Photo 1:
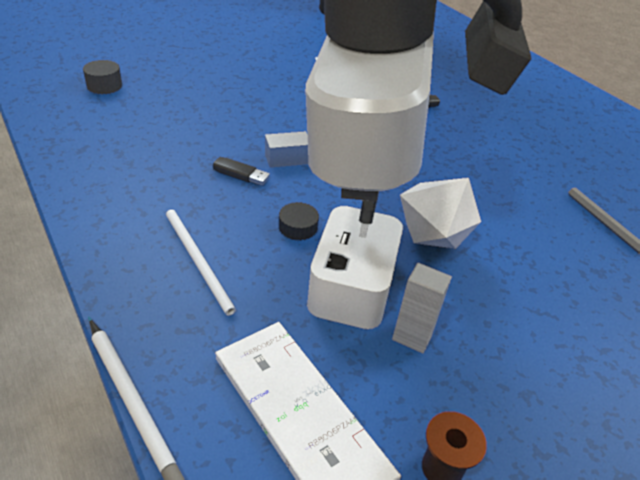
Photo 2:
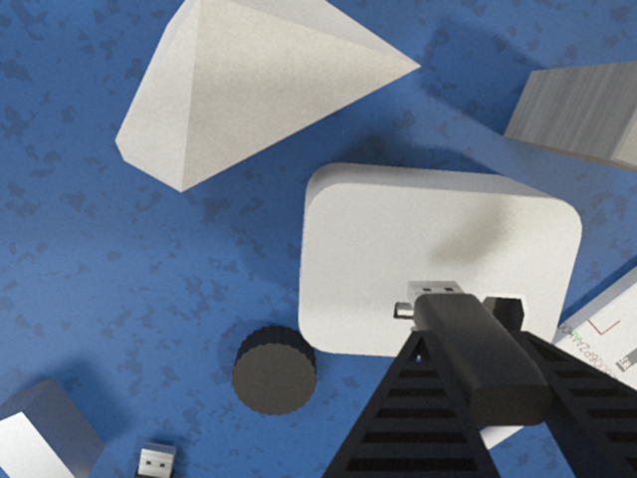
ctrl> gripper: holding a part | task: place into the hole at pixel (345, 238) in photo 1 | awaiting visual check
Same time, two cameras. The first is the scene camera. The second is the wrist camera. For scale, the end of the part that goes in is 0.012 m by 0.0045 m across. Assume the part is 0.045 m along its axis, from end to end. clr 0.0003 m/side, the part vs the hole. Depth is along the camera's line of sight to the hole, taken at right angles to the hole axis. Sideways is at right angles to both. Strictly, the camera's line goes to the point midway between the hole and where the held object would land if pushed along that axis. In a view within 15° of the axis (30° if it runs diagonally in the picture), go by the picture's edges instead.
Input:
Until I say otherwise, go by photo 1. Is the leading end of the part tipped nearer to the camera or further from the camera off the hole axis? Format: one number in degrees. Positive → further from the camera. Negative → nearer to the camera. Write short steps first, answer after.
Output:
Leading end at [363, 231]
10 mm back along its center line: [365, 219]
If it were straight, that would be at [365, 219]
The difference has a component of 0.1 px nearer to the camera
At about 1.03 px/mm, that's 0.1 / 1.03 = 0.1 mm
Its rear end leans asin(0.1 / 10) = 1° that way, so its leading end points further from the camera
Answer: 1
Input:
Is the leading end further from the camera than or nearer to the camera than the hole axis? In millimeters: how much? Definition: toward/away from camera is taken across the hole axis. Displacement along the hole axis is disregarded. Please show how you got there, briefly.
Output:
Photo 1: leading end at [363, 231], hole at [345, 238]
Photo 2: leading end at [430, 288], hole at [416, 311]
Let g be the gap along the axis, d the offset away from photo 1's camera, and s the offset to the right in photo 1
s ≈ 10.7 mm
In photo 1 it looks 5.7 mm out along the axis: 0.75 g + 0.66 d - 0.01 s = 5.7
In photo 2 it looks 5.7 mm across the axis (right is positive): -0.89 d + 0.45 s = 5.7
Solving: g = 8.6 mm, d = -1.0 mm
Answer: 1.0 mm nearer
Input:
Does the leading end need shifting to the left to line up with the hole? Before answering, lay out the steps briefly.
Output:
Leading end at [363, 231], hole at [345, 238]
Gap along the axis ≈ 8.6 mm
Pushed straight in, it lands at [361, 241]
Its miss has a component of 16.8 px to the right
Scale that way ≈ 1.56 px/mm
Offset = 16.8 / 1.56 = 10.8 mm
Answer: yes
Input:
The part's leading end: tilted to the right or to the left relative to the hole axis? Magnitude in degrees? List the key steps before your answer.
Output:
Leading end at [363, 231]
10 mm back along its center line: [365, 219]
If it were straight, that would be at [365, 219]
The difference has a component of 0.3 px to the right
At about 1.62 px/mm, that's 0.3 / 1.62 = 0.2 mm
Its rear end leans asin(0.2 / 10) = 1° that way, so its leading end points to the left
Answer: 1 degree left
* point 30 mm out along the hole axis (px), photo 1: [350, 201]
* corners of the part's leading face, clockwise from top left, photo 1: [361, 224], [368, 226], [365, 238], [358, 237]
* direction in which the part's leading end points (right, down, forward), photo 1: [-0.09, 0.73, 0.68]
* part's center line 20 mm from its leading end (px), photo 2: [456, 326]
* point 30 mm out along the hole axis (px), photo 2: [449, 376]
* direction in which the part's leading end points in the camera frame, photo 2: [-0.03, -0.29, 0.96]
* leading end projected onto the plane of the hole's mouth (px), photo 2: [422, 275]
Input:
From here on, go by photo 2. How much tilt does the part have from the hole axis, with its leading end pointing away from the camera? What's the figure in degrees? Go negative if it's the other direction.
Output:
1
